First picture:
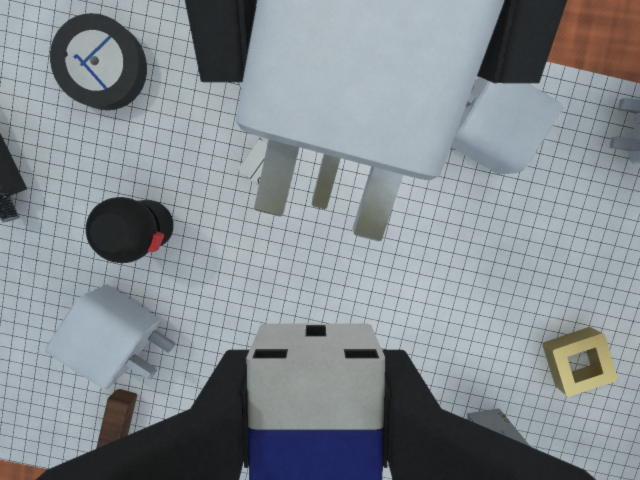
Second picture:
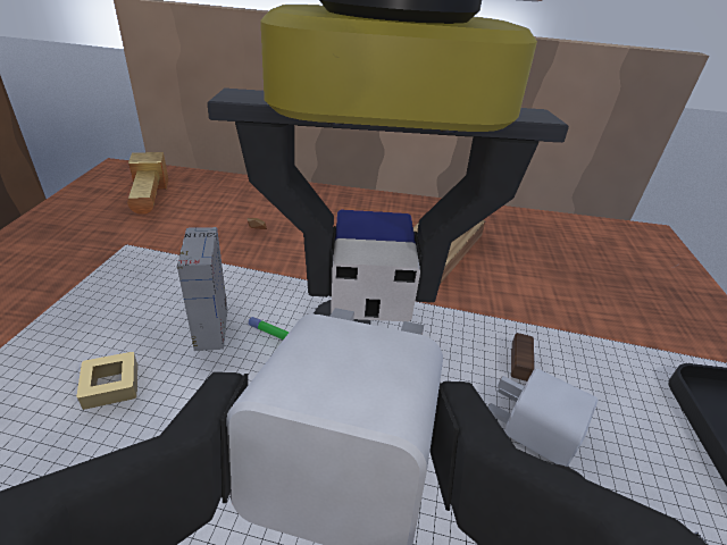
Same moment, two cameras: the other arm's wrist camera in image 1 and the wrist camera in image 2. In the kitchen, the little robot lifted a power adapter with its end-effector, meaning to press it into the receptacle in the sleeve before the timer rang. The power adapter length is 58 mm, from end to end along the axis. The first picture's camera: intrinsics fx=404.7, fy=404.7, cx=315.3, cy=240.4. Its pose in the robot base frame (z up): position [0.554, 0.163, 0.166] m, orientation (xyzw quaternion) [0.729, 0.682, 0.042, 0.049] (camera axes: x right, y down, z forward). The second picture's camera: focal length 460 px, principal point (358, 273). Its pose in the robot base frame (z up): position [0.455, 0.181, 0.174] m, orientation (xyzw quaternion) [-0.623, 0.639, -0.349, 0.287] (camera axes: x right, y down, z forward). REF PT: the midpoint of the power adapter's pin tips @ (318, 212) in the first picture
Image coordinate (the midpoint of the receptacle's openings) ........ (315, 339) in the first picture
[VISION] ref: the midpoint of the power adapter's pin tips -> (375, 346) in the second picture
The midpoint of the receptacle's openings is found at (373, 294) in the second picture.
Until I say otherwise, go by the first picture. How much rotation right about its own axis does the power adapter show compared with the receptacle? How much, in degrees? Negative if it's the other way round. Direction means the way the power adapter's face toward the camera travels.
1
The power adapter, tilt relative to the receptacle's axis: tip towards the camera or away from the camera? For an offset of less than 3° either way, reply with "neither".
away
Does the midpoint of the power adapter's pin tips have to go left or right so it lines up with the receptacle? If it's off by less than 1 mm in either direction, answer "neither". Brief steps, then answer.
Tip at (318, 212), receptacle at (315, 339)
Gap along the axis ≈ 34.2 mm
Pushed straight in, it lands at (318, 348)
Its miss has a component of 2.6 px right
Scale that way ≈ 3.87 px/mm
Offset = 2.6 / 3.87 = 0.7 mm
Answer: neither
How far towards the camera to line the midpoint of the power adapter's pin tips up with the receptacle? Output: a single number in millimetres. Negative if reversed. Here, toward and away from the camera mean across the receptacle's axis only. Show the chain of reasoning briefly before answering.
The first picture: tip at (318, 212), receptacle at (315, 339)
The second picture: tip at (375, 346), receptacle at (373, 294)
Let g be the gap along the axis, d the offset away from the first picture's camera, and s the offset to the right in the first picture
s ≈ 0.7 mm
In the first picture it looks 29.9 mm out along the axis: 0.94 g + 0.35 d = 29.9
In the second picture it looks 17.0 mm out along the axis: 0.64 g + 0.76 d - 0.08 s = 17.0
Solving: g = 34.2 mm, d = -6.3 mm
Answer: -6.3
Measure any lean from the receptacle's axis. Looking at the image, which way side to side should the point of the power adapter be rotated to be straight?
Right
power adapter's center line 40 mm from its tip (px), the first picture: (366, 33)
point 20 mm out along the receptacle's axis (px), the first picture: (315, 265)
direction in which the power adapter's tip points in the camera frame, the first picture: [-0.25, 0.91, 0.33]
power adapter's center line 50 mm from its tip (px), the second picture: (328, 462)
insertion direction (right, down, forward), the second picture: [0.01, -0.61, 0.80]
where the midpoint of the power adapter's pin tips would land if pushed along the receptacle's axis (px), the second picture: (373, 281)
